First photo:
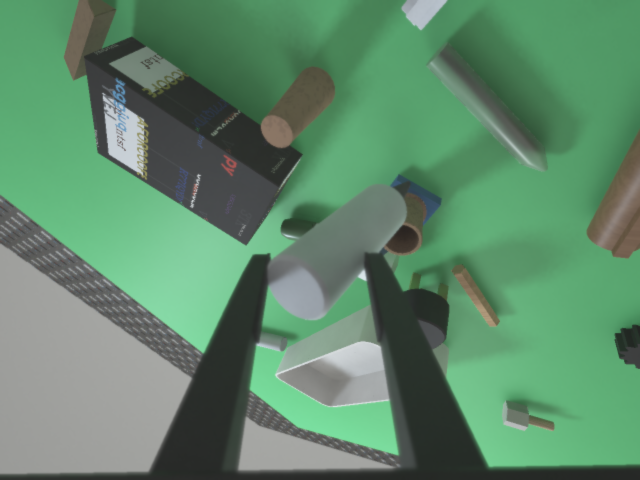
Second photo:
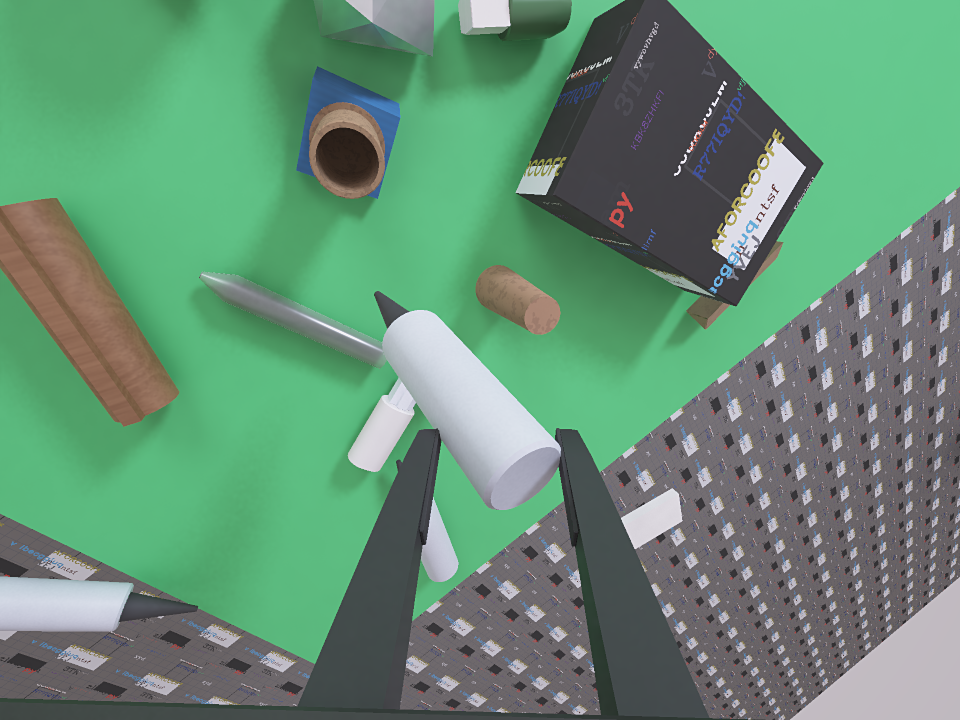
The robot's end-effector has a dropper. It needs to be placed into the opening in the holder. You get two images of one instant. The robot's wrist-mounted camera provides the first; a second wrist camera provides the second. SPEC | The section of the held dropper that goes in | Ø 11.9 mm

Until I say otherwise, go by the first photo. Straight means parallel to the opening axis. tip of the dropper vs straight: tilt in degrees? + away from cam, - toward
+4°
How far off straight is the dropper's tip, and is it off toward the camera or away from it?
4°, away from the camera
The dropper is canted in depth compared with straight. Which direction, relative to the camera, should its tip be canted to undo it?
Toward the camera
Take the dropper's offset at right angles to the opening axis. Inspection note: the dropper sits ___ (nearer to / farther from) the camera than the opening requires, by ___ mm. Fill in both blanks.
Nearer to, 39 mm
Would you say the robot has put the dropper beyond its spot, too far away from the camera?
No
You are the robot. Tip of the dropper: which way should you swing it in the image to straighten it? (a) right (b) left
b
